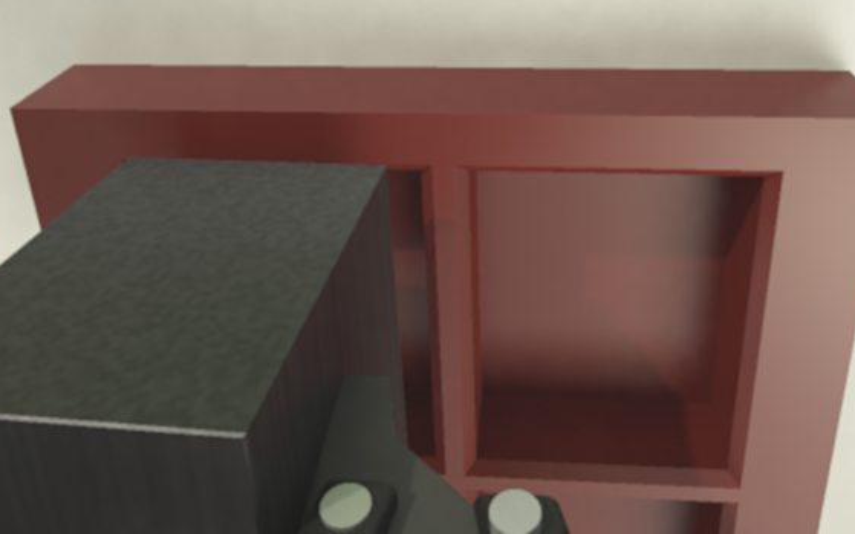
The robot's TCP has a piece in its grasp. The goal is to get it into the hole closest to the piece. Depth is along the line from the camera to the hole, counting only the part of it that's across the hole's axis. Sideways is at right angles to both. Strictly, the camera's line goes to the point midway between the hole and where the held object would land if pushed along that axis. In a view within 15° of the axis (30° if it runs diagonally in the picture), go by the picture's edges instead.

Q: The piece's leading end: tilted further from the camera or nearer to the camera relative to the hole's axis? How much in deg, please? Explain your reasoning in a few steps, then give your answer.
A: Leading end at (276, 315)
30 mm back along its center line: (183, 476)
If it were straight, that would be at (198, 484)
The difference has a component of 1.2 px nearer to the camera
At about 6.16 px/mm, that's 1.2 / 6.16 = 0.2 mm
Its back end leans asin(0.2 / 30) = 0° that way
Answer: 0 degrees
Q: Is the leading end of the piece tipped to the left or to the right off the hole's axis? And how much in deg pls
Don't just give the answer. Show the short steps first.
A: Leading end at (276, 315)
30 mm back along its center line: (183, 476)
If it were straight, that would be at (198, 484)
The difference has a component of 17.2 px to the left
At about 8.76 px/mm, that's 17.2 / 8.76 = 2.0 mm
Its back end leans asin(2.0 / 30) = 4° that way, so its leading end points to the right
Answer: Right, 4 degrees
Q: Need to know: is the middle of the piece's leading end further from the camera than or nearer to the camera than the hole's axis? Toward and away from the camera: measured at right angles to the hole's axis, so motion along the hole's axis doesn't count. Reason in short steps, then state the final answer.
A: Leading end at (276, 315), hole at (295, 328)
Gap along the axis ≈ 8.4 mm
Pushed straight in, it lands at (292, 281)
Its miss has a component of 42.5 px nearer to the camera
Scale that way ≈ 4.98 px/mm
Offset = 42.5 / 4.98 = 8.5 mm
Answer: Nearer
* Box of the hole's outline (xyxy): [137, 171, 434, 466]
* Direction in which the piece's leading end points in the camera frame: [0.13, -0.34, 0.93]
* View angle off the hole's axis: 42 degrees
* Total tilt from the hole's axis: 4 degrees
